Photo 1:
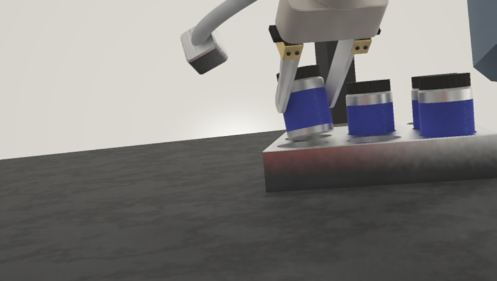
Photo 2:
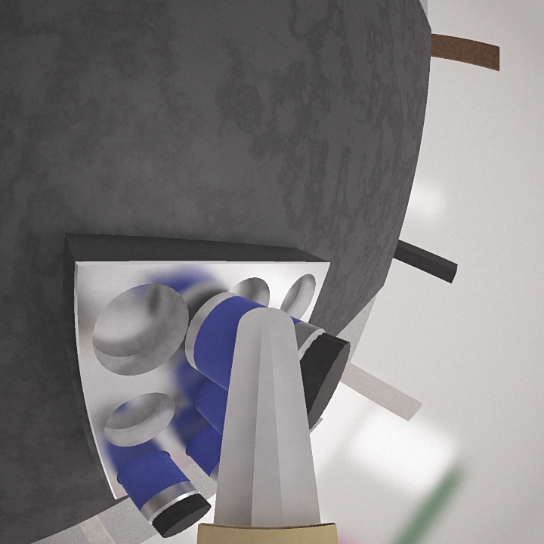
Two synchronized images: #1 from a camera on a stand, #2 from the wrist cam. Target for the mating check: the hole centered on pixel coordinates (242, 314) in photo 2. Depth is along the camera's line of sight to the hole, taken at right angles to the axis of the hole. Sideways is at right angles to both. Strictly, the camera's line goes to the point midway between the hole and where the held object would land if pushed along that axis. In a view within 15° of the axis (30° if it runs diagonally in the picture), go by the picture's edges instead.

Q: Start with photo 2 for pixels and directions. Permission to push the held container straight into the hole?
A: Not yet. Swing the held container's back end 9° toward the bottom of the picture, pivoting on its leading end. Move the held container 17.8 mm toward the top of the picture and 16.7 mm away from the viewer. Then slide it straight in.

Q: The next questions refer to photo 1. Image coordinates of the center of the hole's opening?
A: (308, 137)

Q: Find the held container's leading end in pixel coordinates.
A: (311, 135)

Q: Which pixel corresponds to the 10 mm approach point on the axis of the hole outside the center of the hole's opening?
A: (307, 127)

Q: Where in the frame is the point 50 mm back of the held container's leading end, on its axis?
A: (301, 88)

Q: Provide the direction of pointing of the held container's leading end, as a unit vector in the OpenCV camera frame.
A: [0.20, 0.98, -0.02]

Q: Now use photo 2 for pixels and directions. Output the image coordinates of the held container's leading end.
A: (215, 331)

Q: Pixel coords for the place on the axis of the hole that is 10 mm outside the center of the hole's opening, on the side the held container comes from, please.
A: (254, 322)

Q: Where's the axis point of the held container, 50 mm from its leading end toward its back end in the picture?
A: (293, 371)

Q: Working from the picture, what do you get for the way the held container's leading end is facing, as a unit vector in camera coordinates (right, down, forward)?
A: [-0.83, -0.27, 0.50]

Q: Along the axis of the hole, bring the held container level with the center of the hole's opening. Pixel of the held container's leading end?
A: (211, 328)

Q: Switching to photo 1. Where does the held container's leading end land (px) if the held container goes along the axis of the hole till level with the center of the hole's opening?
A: (311, 139)
